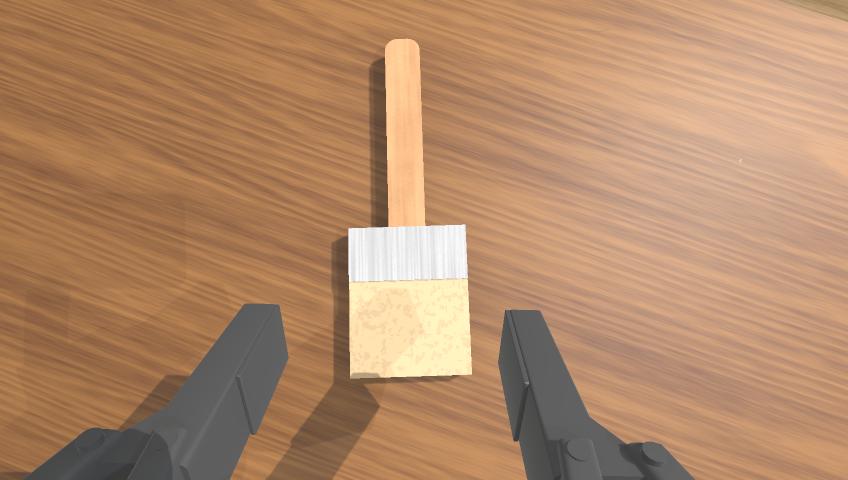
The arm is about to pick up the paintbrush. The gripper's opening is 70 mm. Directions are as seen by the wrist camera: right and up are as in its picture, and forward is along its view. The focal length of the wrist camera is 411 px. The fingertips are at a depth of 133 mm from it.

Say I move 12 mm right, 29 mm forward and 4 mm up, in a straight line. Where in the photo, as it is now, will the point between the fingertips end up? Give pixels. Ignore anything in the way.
(429, 307)

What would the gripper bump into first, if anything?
Nothing

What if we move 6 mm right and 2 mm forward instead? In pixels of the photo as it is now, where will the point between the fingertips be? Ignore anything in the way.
(410, 333)

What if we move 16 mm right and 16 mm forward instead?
(441, 324)
